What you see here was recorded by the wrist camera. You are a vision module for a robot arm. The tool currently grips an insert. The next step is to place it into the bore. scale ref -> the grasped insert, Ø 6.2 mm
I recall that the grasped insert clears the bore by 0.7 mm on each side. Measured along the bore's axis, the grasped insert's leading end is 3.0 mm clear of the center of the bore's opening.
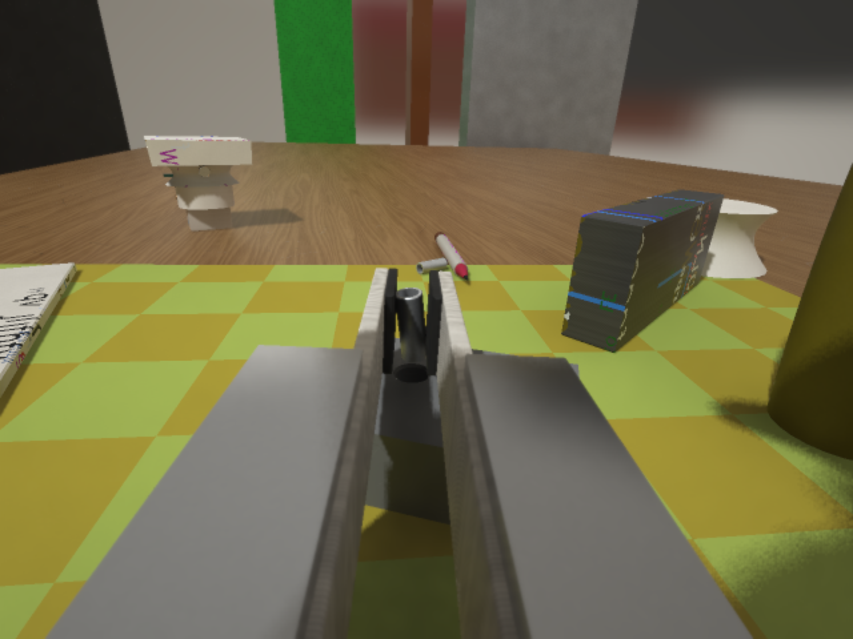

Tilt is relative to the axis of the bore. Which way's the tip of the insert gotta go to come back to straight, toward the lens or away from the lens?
Toward
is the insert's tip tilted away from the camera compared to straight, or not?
yes
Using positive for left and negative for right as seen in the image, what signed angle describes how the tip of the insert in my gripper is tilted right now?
-6°
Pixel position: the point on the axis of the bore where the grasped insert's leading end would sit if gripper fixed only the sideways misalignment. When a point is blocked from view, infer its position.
[412, 361]
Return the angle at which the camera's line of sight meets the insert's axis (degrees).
57
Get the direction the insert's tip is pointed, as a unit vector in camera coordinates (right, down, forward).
[0.07, 0.88, 0.47]
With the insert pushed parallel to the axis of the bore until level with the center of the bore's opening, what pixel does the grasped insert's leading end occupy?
[414, 366]
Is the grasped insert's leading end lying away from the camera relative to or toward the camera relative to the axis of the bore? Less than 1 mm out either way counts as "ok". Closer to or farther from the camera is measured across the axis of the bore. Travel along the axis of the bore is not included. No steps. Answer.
away
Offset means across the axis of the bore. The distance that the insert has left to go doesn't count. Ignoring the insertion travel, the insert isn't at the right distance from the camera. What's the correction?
Bring it closer to the camera.
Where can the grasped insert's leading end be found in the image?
[414, 355]
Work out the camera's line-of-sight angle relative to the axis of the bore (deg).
59
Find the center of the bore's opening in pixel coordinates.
[412, 372]
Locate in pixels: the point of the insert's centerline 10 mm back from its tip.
[411, 318]
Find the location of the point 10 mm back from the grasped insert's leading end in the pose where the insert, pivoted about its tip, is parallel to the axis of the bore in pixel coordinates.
[415, 317]
